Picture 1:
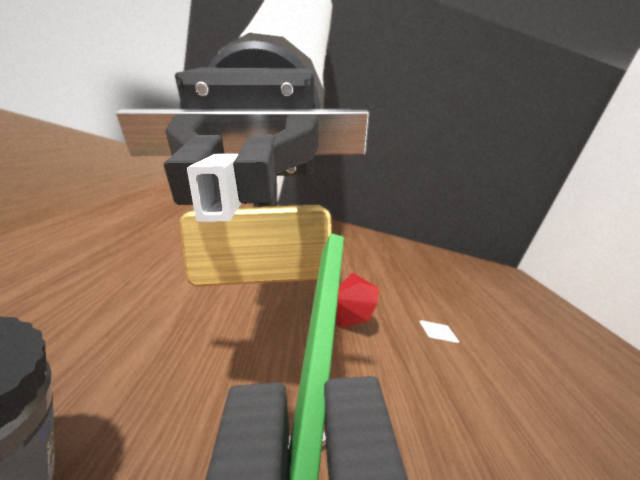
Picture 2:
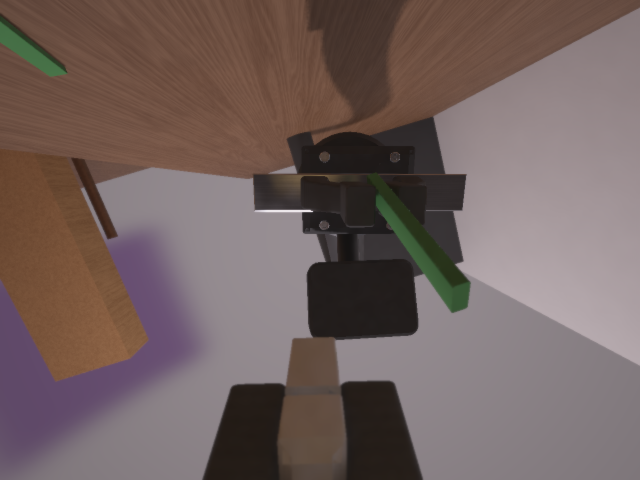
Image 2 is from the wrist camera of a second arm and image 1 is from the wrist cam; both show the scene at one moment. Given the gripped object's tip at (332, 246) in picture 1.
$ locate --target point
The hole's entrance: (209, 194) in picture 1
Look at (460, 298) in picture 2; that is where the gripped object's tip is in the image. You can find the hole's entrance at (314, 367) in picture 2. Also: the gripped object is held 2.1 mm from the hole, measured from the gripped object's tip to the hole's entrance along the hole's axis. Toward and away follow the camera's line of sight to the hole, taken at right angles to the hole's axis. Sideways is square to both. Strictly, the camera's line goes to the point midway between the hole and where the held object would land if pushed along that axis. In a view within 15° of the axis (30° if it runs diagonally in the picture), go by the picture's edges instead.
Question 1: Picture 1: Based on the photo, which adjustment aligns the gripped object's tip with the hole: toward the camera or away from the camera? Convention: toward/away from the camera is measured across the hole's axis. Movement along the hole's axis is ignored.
toward
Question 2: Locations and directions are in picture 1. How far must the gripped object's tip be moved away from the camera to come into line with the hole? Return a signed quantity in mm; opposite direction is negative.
-4.4
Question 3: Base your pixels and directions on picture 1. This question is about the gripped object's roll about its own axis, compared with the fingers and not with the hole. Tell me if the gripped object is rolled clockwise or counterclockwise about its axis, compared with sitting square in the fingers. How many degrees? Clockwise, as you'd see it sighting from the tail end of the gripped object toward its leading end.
clockwise, 14°
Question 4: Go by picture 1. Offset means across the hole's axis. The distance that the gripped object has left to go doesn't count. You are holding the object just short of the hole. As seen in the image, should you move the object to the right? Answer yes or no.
No
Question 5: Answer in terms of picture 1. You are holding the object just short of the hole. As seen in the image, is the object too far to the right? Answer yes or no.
Yes
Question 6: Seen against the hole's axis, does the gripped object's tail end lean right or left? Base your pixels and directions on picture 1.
left
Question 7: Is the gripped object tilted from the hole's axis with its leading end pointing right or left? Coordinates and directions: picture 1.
right
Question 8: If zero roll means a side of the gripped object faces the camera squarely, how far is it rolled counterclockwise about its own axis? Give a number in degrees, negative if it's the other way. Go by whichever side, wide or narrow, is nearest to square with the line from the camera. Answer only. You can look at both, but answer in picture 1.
-11
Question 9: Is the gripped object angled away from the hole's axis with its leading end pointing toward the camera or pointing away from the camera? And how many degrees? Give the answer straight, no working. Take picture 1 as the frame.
toward, 26°
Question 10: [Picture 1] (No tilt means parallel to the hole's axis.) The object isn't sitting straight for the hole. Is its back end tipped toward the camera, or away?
Away
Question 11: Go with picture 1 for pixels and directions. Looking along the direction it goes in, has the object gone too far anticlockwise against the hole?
No
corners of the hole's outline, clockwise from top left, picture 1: (195, 174), (217, 174), (223, 214), (202, 214)
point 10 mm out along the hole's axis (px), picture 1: (196, 207)
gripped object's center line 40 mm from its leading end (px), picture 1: (307, 425)
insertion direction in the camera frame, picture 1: [-0.07, -0.39, 0.92]
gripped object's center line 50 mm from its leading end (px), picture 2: (373, 186)
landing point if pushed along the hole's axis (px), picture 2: (465, 302)
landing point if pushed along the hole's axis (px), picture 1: (331, 242)
